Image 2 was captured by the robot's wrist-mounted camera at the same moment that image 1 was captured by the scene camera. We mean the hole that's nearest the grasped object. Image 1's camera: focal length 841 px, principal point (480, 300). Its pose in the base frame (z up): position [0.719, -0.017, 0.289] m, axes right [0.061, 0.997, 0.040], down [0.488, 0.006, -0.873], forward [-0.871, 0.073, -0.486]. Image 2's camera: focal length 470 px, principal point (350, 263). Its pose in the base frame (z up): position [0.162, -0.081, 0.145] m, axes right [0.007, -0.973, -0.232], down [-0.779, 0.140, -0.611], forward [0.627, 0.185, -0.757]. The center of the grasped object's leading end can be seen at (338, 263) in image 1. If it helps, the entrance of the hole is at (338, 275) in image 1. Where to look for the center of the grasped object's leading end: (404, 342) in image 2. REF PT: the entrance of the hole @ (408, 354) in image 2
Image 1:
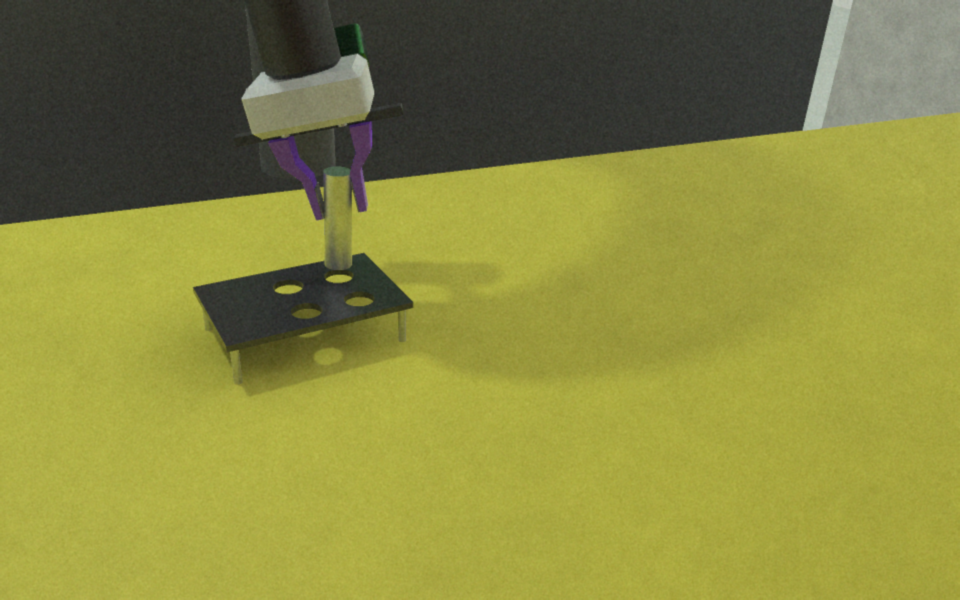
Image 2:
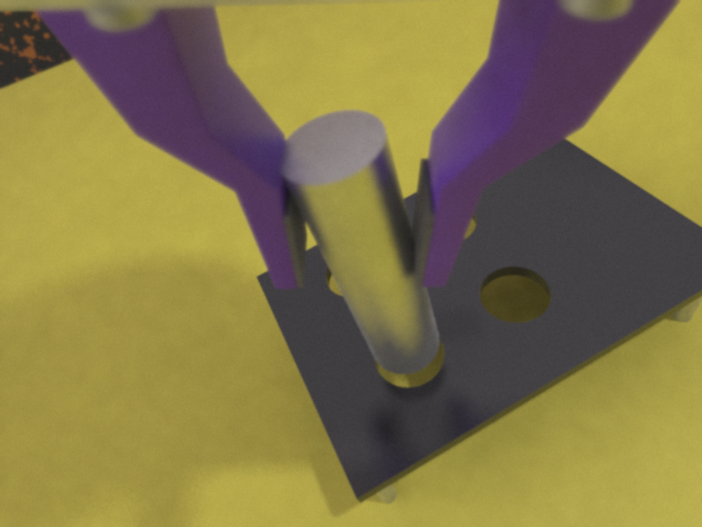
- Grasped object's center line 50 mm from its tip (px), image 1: (337, 192)
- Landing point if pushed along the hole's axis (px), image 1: (338, 275)
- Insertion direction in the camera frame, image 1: [-0.04, 0.87, 0.49]
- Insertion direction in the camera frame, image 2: [0.23, 0.61, 0.76]
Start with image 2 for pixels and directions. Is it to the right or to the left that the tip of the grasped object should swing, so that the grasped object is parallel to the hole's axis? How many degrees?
Left, 2°
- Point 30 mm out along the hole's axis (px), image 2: (390, 291)
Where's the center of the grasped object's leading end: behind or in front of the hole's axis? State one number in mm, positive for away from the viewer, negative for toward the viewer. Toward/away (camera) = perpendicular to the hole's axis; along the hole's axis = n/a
-0.9
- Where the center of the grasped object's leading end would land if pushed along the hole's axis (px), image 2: (409, 357)
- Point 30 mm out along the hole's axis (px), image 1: (336, 234)
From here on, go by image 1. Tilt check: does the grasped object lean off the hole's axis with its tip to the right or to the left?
Left
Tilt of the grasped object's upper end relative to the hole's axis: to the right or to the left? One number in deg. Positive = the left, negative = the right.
-2
